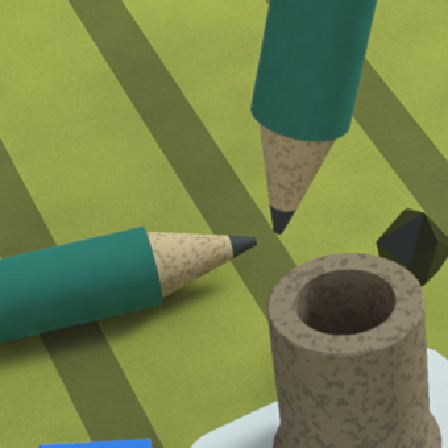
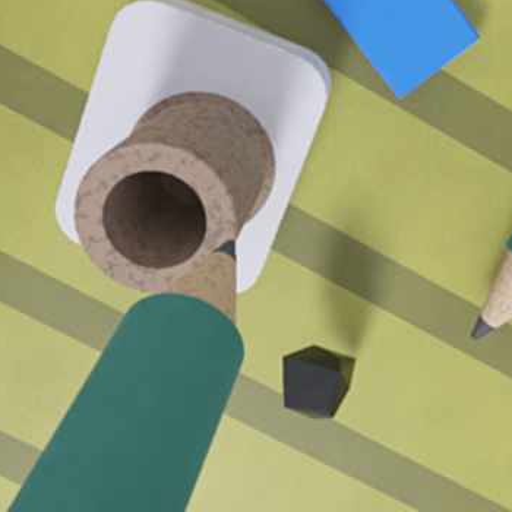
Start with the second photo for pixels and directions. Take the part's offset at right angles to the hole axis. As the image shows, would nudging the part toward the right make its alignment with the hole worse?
Yes
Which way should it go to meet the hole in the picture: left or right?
Left
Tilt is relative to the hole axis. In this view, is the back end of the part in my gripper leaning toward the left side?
Yes
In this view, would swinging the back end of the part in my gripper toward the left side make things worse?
Yes
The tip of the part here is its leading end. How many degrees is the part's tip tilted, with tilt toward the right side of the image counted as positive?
6.9°
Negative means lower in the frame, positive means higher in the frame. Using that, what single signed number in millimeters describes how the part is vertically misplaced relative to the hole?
-1 mm
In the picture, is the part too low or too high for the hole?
It's too low in the picture.
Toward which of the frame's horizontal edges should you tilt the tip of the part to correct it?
Toward the bottom edge
